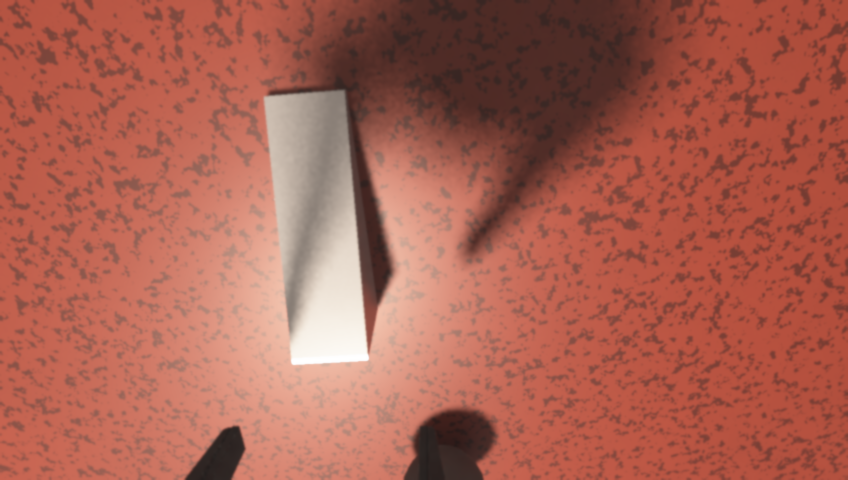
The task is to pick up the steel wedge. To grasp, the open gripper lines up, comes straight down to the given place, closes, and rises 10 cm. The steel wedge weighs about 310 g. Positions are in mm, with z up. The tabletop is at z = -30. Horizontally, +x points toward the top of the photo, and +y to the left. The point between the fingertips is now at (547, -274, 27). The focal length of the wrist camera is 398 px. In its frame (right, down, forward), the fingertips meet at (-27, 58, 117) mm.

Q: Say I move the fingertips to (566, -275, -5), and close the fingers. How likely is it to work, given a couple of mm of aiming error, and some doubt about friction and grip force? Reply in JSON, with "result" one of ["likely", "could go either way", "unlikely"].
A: {"result": "could go either way"}

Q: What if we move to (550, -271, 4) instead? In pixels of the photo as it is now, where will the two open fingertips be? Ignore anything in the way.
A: (262, 373) and (413, 372)

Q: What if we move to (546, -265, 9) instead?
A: (239, 394) and (393, 393)
